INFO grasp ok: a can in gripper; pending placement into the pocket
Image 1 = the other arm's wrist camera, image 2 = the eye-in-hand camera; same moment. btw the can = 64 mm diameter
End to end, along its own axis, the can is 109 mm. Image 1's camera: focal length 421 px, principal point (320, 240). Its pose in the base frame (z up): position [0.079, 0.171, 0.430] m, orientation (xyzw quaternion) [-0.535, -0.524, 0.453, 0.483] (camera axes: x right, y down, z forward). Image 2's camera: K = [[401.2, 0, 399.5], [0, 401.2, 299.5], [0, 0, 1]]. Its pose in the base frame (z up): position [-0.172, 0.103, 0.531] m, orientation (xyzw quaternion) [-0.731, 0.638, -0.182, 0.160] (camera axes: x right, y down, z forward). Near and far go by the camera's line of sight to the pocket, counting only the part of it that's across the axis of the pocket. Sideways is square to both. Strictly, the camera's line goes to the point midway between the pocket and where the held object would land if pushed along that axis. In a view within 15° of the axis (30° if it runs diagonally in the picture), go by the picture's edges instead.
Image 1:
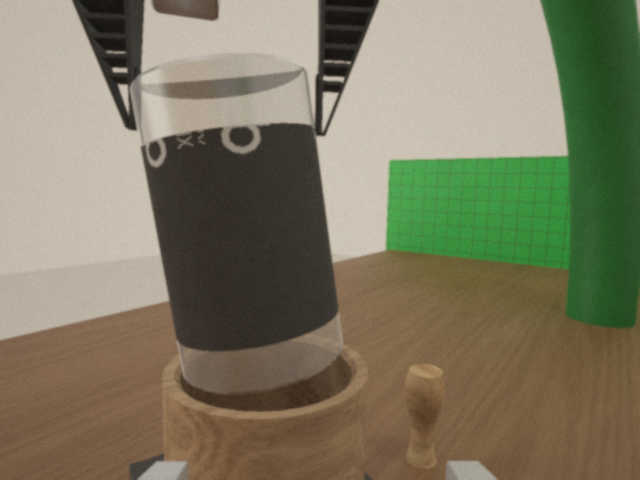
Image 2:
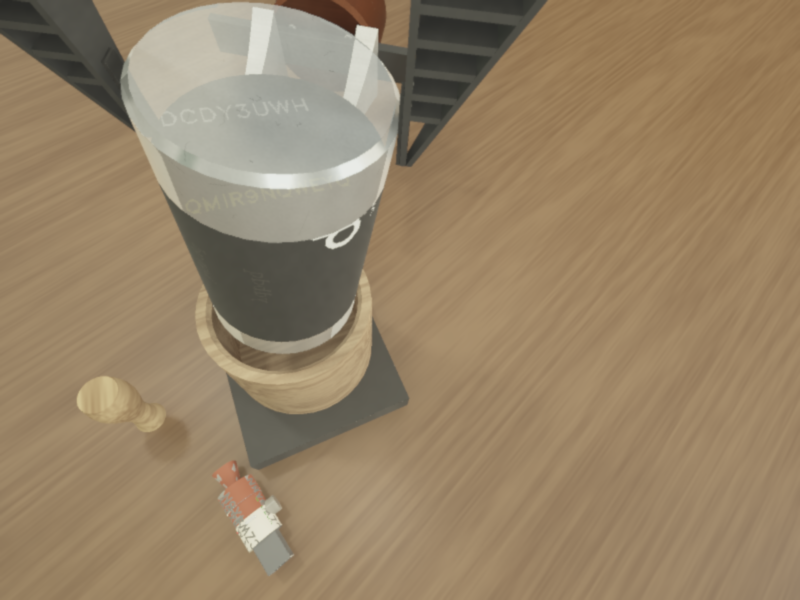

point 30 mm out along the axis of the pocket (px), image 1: (268, 294)
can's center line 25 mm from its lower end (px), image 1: (256, 297)
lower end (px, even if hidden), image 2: (286, 290)
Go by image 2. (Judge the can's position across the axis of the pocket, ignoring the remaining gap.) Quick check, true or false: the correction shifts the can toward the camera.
True
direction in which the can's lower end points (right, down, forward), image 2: [-0.21, 0.44, 0.87]
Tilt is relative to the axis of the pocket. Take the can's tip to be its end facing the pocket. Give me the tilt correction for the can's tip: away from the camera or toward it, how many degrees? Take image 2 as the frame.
Toward the camera, 5°
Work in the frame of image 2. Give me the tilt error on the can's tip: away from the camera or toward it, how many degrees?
Away from the camera, 5°
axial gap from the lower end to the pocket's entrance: 4.8 mm
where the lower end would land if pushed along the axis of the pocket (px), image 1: (265, 367)
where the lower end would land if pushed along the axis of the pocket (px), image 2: (288, 295)
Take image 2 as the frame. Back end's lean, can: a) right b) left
a
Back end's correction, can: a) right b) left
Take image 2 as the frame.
b
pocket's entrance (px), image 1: (268, 365)
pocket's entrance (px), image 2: (285, 300)
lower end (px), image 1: (265, 356)
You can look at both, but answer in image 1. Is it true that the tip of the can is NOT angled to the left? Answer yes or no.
yes
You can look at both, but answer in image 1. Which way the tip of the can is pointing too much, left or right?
It points too much to the right.
